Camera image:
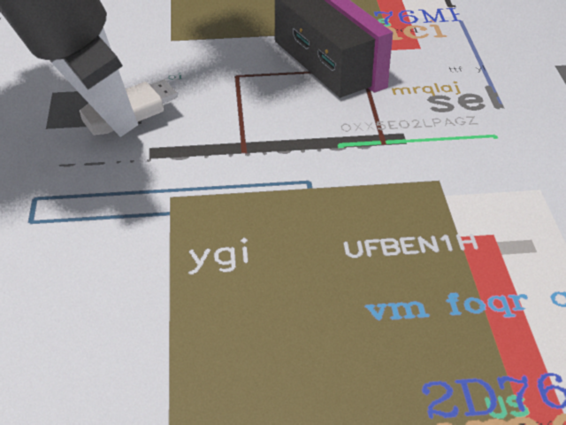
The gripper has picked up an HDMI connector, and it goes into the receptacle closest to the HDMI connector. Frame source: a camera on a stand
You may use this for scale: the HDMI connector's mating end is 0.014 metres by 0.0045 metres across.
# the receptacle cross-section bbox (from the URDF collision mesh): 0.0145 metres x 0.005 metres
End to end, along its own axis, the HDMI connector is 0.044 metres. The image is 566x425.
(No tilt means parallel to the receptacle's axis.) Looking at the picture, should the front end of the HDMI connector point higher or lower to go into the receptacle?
lower
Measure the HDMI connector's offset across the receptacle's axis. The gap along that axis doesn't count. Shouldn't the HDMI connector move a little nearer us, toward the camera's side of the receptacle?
Yes
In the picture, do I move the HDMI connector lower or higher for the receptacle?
Move it higher in the picture.
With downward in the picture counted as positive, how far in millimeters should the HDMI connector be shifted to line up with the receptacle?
-3.5 mm
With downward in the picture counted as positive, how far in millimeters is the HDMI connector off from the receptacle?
+3.5 mm
